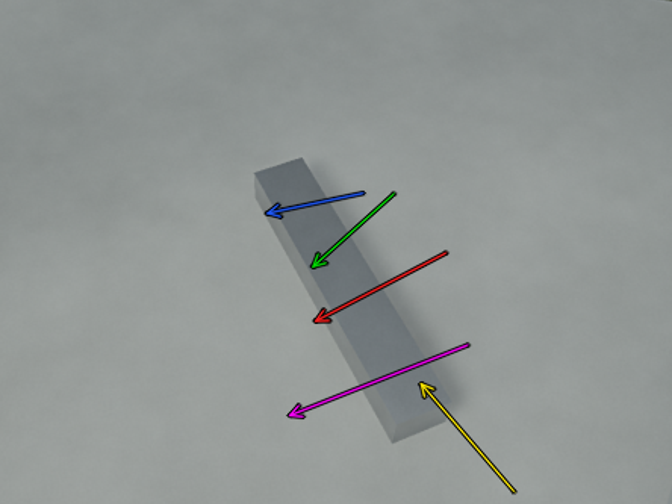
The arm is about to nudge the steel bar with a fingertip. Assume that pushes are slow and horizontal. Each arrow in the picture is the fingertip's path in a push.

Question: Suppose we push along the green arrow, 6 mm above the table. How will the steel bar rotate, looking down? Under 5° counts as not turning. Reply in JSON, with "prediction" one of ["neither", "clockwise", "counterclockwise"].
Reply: {"prediction": "counterclockwise"}
